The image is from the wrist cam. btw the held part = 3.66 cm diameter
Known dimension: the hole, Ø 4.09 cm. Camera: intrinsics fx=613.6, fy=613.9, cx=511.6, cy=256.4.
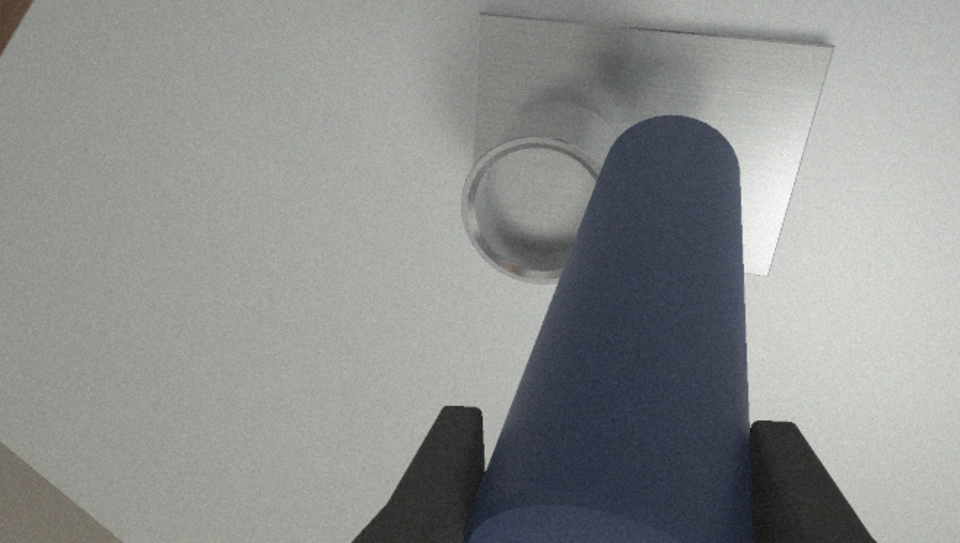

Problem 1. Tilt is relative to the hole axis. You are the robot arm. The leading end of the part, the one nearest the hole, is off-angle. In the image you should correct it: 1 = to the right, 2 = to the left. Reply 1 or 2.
2

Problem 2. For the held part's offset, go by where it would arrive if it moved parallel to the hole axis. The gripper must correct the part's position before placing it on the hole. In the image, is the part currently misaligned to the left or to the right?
To the right

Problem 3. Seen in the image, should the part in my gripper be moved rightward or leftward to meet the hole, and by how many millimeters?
Leftward, 35.0 mm

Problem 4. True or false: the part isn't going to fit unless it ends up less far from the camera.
False

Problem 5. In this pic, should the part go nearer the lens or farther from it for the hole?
Farther

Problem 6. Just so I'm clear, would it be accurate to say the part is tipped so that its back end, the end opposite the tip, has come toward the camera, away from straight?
No

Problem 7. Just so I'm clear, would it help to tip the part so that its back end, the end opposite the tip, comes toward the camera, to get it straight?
Yes
